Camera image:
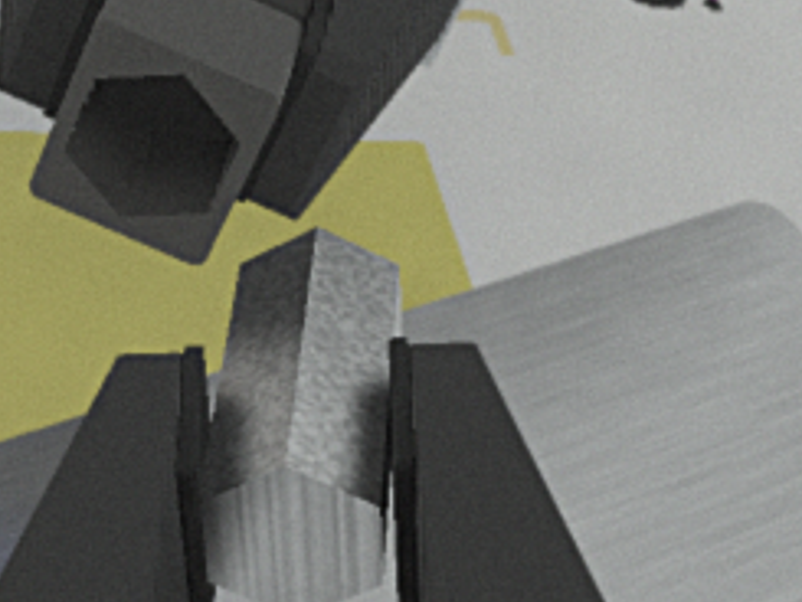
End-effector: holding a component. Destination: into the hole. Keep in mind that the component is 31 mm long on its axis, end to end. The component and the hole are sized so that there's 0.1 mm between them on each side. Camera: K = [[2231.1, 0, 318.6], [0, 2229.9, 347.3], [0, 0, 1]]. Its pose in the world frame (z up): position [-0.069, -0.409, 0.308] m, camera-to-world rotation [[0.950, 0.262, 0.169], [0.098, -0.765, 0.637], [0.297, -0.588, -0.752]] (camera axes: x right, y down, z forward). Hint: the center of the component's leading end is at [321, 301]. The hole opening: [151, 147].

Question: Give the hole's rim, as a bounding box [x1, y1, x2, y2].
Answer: [67, 74, 236, 216]
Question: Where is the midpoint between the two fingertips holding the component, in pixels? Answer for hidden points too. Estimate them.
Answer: [301, 425]
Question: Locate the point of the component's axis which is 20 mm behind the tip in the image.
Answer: [302, 451]
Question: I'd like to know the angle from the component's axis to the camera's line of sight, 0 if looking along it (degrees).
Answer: 37
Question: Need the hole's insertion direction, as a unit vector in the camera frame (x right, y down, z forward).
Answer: [0.13, -0.56, 0.82]
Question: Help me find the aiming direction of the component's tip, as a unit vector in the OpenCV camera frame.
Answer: [0.08, -0.62, 0.78]
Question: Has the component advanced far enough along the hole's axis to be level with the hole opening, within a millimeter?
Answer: No
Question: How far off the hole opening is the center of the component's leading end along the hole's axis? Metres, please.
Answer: 0.0085 m
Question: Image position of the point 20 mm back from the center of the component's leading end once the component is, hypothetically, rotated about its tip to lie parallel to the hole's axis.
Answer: [288, 436]
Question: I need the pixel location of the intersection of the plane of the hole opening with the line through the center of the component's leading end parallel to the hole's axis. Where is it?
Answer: [333, 250]
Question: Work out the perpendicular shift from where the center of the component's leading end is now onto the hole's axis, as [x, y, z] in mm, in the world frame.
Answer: [-18.3, 3.1, 3.1]
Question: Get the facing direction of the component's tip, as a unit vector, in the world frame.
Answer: [0.04, 0.98, -0.20]
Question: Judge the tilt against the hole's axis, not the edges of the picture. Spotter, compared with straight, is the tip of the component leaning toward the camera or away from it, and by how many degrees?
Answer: Toward the camera, 3°
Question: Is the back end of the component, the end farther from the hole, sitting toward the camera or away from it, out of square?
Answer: Away from it
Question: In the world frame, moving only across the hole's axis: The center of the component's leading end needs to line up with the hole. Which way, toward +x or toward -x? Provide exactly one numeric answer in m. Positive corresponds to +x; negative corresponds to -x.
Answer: -0.0183
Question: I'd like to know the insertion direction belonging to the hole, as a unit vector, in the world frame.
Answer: [0.12, 0.96, -0.25]
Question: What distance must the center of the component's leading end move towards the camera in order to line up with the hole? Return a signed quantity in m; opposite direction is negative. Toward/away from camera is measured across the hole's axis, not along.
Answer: 0.0044
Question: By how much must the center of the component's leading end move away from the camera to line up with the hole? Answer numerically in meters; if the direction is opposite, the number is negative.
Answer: -0.0044
